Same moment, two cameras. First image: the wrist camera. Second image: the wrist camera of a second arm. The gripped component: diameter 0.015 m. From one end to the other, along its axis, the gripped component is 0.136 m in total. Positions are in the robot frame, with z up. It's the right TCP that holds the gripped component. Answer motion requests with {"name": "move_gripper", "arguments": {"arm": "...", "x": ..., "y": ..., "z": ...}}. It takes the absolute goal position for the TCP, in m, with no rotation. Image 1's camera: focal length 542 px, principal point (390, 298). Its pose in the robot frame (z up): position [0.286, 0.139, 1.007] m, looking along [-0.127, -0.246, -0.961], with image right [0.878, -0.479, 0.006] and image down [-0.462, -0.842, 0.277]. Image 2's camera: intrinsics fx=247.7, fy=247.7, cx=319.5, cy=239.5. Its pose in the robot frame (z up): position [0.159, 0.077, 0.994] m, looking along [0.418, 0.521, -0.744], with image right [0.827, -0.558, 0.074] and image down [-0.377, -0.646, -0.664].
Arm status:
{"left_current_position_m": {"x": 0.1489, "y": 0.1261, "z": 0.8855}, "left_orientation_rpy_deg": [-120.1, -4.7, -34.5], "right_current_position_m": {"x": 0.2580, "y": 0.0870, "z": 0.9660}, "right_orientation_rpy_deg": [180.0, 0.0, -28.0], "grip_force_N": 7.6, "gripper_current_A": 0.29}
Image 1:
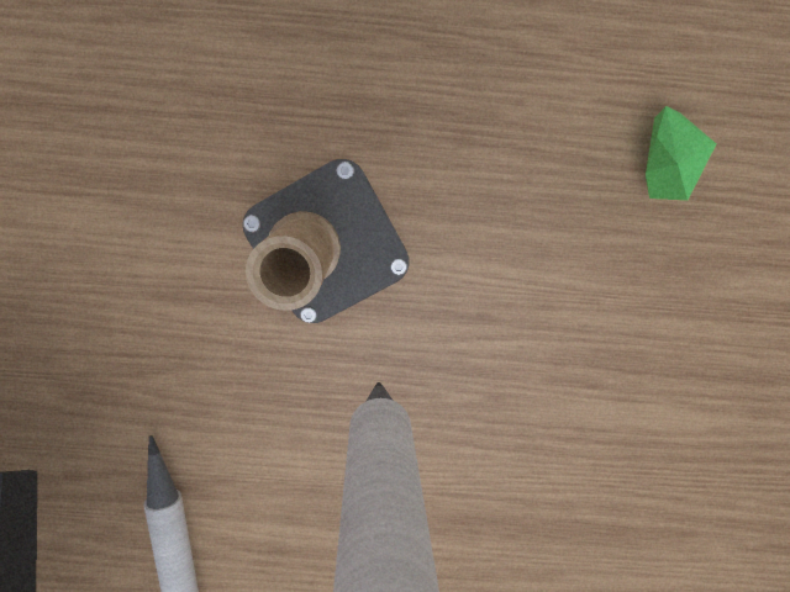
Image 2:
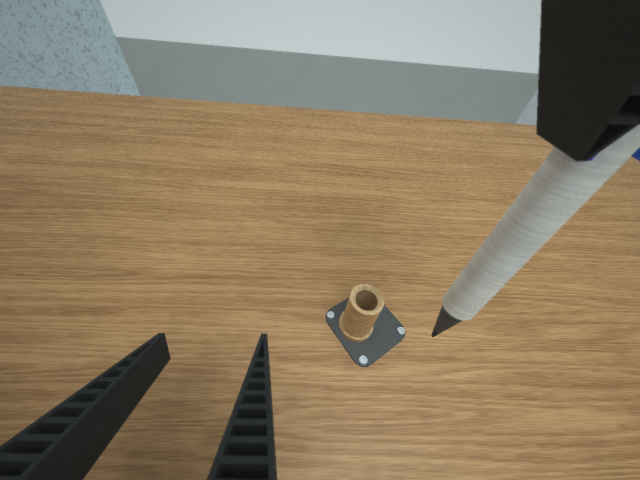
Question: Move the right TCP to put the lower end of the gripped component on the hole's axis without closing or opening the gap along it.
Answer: {"name": "move_gripper", "arguments": {"arm": "right", "x": 0.2477, "y": 0.1283, "z": 0.9660}}
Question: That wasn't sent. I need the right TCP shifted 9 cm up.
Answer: {"name": "move_gripper", "arguments": {"arm": "right", "x": 0.2580, "y": 0.0870, "z": 1.0560}}
